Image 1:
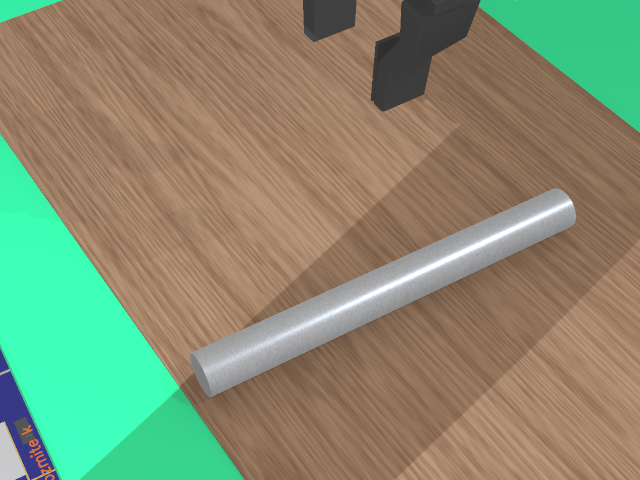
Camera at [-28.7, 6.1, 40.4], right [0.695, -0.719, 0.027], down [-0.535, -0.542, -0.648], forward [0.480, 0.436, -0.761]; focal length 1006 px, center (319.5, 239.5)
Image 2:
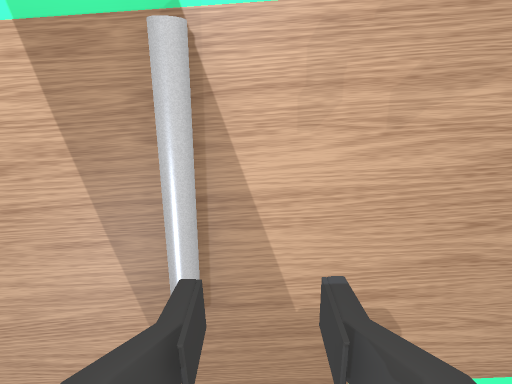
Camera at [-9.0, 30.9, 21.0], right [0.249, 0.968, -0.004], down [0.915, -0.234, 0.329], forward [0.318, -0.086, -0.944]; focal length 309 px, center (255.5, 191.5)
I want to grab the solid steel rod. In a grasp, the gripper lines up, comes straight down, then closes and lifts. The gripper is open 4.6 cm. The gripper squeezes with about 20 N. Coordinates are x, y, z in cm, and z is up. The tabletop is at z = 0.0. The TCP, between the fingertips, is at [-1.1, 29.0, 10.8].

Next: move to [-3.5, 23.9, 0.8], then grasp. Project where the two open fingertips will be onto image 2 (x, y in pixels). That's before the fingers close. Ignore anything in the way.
[147, 193] and [213, 192]

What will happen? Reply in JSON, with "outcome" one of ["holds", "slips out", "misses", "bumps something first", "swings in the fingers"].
{"outcome": "holds"}
